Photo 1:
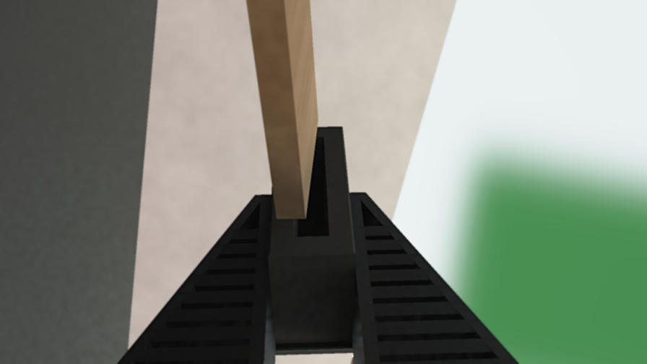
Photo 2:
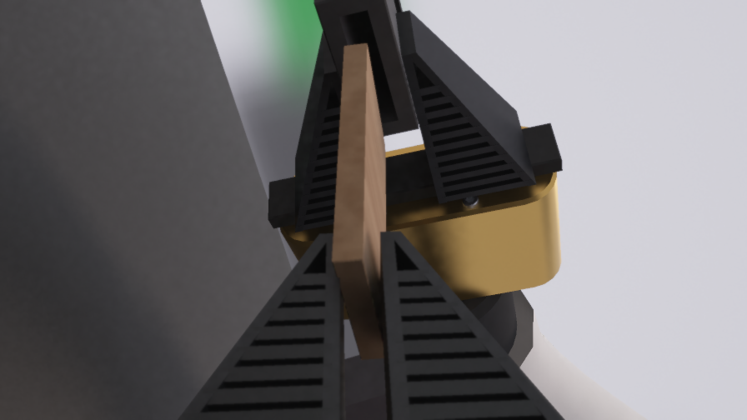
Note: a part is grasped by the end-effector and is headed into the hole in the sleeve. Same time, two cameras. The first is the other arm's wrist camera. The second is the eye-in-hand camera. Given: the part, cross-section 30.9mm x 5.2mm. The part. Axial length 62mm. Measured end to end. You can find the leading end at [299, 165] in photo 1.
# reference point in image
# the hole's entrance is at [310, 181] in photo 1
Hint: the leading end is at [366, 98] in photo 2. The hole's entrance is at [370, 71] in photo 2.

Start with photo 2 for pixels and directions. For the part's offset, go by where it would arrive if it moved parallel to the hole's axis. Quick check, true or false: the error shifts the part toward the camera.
False

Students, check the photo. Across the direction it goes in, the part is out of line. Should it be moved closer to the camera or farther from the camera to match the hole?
Closer

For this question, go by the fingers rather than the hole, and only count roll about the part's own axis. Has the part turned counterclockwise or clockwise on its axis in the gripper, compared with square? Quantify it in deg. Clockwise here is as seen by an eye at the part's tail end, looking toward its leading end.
7.8° counterclockwise

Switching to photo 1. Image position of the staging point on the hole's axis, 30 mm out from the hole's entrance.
[307, 48]

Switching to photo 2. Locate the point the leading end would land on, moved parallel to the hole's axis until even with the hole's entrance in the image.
[365, 82]

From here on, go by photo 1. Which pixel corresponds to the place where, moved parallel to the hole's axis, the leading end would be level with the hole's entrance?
[300, 190]

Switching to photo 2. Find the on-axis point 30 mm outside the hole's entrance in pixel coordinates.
[375, 152]

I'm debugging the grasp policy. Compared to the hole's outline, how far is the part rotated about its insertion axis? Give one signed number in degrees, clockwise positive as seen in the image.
5.6°

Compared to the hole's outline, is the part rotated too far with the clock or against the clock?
with

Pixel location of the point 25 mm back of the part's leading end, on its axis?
[364, 171]

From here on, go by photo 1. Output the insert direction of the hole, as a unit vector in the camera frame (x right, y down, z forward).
[0.00, 0.78, 0.63]

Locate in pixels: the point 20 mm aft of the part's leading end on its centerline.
[290, 75]

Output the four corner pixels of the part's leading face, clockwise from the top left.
[294, 120], [318, 120], [305, 219], [276, 219]

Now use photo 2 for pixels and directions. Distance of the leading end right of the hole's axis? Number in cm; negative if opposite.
-0.14

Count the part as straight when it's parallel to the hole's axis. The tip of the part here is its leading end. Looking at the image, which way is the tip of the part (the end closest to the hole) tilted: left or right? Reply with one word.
right

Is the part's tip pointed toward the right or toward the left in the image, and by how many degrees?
Toward the right, 2.5°

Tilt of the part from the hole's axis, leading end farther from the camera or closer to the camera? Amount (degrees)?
1.8° closer

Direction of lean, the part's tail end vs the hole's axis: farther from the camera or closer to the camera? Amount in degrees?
1.8° farther

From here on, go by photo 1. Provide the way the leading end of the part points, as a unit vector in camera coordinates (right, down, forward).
[0.05, 0.76, 0.65]
